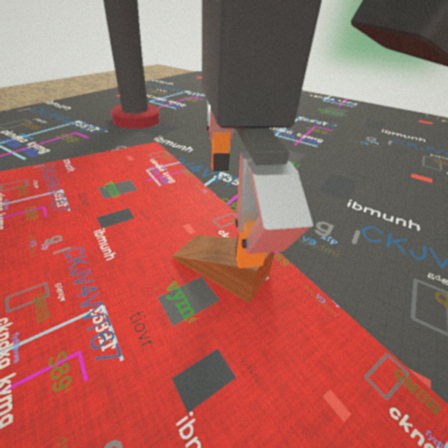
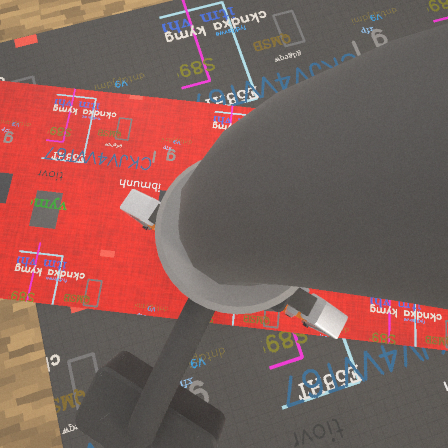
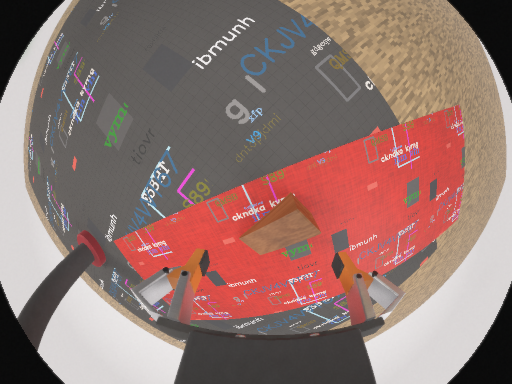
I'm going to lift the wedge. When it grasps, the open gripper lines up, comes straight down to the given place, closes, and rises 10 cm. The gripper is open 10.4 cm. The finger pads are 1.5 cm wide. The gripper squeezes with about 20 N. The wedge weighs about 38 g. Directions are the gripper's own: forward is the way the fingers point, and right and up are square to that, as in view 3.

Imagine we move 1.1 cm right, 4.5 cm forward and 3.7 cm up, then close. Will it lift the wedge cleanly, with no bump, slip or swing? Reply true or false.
false

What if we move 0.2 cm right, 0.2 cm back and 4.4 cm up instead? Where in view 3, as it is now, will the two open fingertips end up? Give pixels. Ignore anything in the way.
(203, 210) and (350, 214)

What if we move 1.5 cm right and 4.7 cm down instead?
(230, 291) and (332, 290)
